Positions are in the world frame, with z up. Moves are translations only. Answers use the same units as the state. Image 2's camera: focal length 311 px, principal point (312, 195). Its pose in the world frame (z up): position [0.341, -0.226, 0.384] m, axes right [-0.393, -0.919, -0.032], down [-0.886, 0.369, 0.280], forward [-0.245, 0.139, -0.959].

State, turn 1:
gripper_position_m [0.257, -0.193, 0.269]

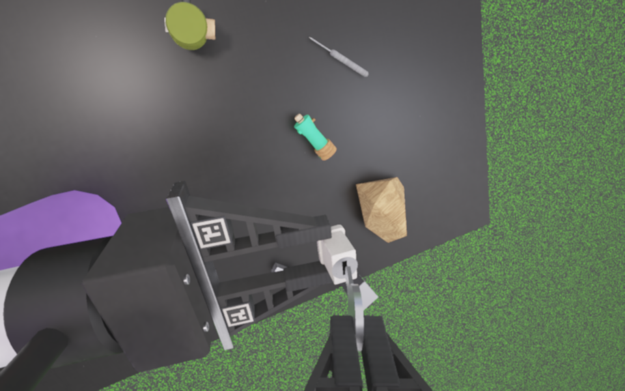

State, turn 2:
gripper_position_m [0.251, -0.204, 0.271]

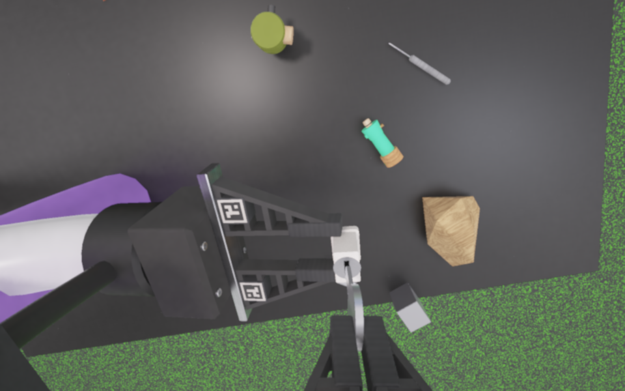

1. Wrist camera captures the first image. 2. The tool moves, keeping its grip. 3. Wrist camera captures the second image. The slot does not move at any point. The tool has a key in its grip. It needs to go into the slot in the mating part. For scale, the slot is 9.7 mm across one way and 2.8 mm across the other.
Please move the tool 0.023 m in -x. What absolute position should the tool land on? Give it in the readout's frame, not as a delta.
[0.228, -0.204, 0.271]

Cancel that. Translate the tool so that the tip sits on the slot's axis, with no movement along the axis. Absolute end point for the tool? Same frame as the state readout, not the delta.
[0.249, -0.203, 0.271]
